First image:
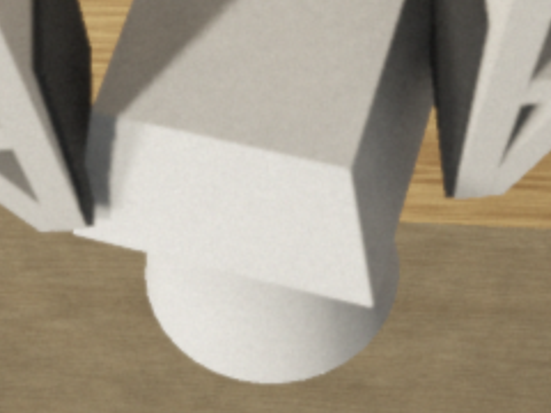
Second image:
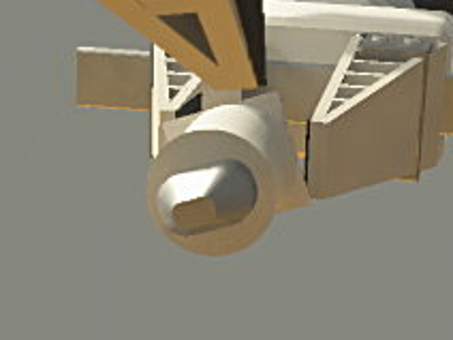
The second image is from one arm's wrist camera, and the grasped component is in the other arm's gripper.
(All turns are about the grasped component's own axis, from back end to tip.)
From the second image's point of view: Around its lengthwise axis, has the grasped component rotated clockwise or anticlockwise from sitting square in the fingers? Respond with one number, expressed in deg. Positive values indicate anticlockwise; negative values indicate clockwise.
20
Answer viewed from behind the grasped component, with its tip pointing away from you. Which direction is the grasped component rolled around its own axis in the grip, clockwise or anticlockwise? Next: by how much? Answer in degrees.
20° clockwise
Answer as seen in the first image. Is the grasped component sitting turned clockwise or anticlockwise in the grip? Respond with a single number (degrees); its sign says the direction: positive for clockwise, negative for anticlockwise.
20
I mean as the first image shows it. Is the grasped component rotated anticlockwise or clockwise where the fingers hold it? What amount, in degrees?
20° clockwise
